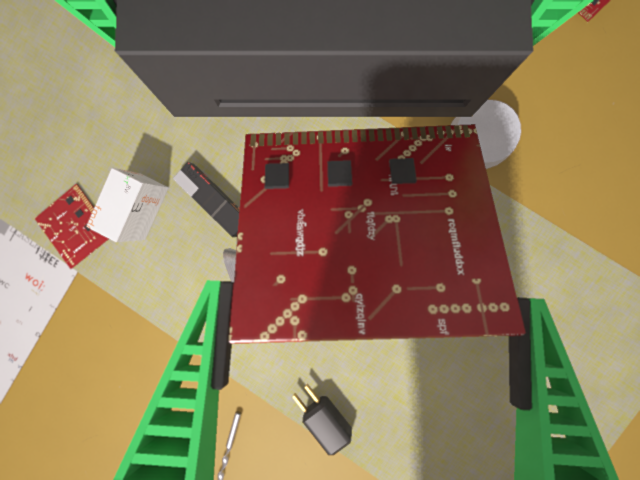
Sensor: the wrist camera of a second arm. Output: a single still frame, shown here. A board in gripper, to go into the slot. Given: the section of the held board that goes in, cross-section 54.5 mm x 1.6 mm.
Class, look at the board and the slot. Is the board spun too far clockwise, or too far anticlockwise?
anticlockwise
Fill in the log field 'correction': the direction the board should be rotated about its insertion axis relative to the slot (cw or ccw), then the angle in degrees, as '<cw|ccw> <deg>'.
cw 2
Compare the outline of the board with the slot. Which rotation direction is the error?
Counterclockwise
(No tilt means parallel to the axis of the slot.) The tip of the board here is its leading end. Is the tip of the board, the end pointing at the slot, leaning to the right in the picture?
No
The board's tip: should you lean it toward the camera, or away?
toward
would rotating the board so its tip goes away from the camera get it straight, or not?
no
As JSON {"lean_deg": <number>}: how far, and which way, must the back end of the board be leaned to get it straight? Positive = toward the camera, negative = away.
{"lean_deg": -21}
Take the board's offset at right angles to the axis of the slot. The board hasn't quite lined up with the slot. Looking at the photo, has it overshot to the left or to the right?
It has overshot to the right.
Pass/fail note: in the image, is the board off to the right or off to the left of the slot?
Off to the right
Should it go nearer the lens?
Yes
